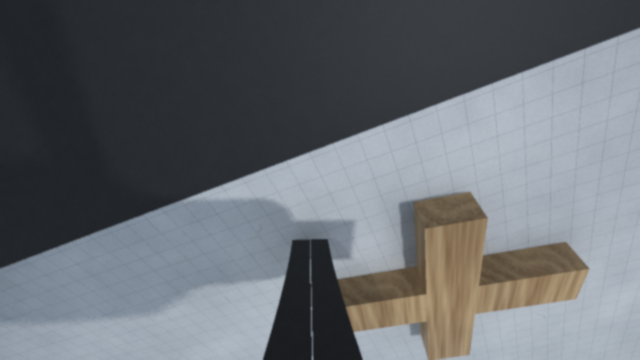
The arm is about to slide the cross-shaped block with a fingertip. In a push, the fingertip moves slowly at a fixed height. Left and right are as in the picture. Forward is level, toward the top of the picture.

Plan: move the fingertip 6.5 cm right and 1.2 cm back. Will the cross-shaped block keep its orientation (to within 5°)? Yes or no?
No

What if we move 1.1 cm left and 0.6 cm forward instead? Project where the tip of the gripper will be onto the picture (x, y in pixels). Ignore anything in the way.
[282, 235]

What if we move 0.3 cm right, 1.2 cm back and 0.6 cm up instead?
[319, 276]
